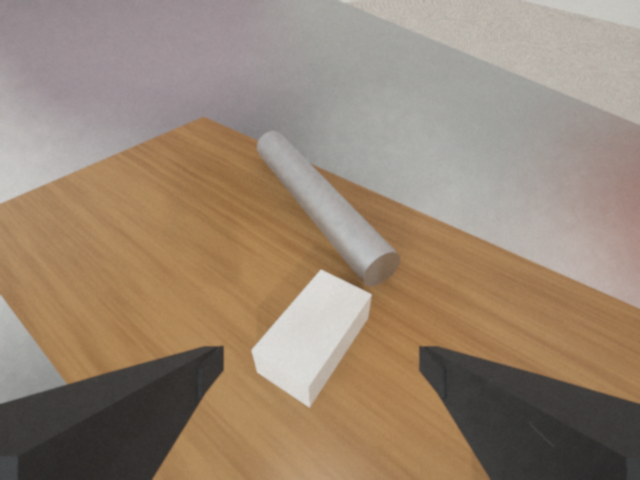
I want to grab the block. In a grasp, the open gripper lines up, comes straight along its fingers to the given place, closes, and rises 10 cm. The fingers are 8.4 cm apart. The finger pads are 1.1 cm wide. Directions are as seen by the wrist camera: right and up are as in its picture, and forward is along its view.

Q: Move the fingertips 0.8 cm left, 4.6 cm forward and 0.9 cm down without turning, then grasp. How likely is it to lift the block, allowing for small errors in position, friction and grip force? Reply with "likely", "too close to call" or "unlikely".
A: likely
